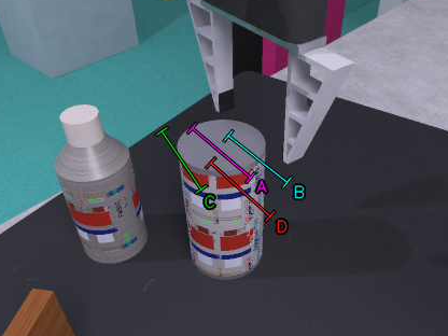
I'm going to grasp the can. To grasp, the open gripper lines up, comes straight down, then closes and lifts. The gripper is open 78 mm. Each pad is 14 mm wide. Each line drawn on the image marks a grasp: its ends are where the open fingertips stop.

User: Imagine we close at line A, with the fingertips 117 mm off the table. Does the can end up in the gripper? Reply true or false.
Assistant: true
